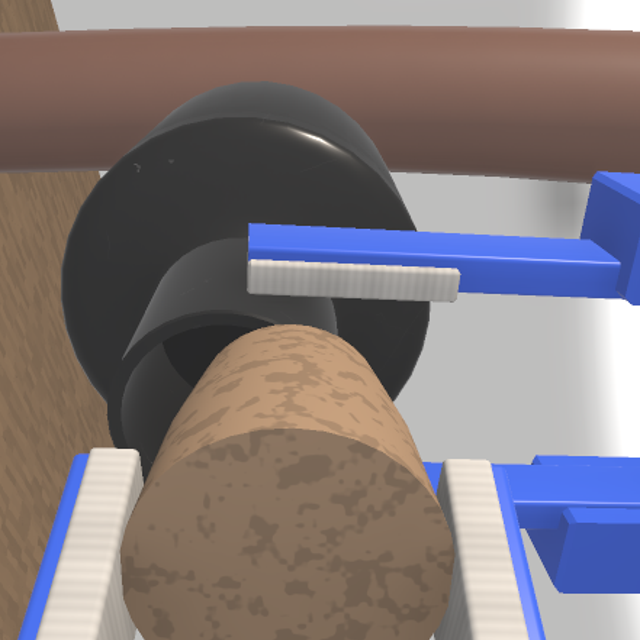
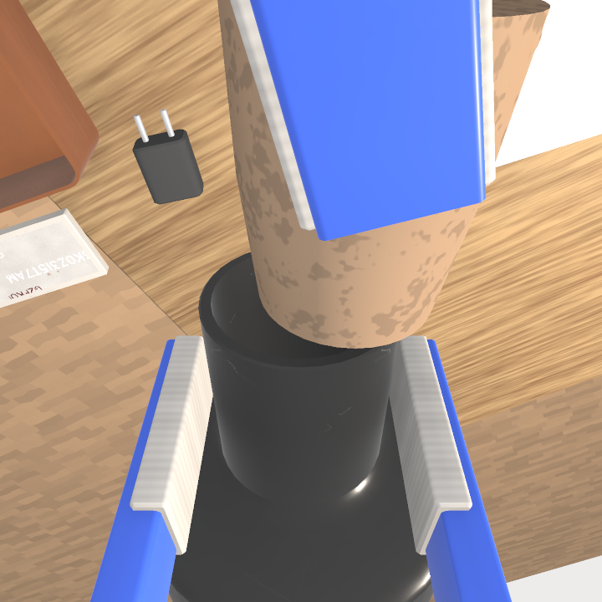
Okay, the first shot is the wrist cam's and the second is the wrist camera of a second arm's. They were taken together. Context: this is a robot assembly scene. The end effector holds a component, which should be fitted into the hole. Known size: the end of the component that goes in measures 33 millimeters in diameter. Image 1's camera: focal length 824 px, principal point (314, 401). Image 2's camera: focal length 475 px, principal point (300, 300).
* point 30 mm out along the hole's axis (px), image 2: (300, 136)
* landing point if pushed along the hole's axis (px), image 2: (342, 330)

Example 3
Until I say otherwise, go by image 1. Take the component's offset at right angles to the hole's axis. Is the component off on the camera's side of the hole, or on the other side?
the camera's side

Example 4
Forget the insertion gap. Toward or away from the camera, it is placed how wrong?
Too much toward the camera

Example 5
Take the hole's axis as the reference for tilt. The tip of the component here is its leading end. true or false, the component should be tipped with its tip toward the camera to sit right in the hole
true
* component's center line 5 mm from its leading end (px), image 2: (347, 262)
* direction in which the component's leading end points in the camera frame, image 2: [-0.03, 0.78, 0.62]
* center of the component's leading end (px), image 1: (289, 412)
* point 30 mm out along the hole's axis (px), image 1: (207, 531)
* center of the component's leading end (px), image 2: (344, 288)
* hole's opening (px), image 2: (300, 295)
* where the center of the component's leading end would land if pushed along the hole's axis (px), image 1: (290, 386)
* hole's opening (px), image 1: (226, 422)

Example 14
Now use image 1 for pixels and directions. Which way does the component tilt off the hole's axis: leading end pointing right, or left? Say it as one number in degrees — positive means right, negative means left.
-0.3

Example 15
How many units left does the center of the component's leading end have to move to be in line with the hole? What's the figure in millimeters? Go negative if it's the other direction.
9.6

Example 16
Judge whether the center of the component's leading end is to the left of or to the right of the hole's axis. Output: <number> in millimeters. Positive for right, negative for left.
9.6
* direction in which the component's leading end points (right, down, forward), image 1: [-0.02, -0.42, 0.91]
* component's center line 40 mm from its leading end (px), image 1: (288, 576)
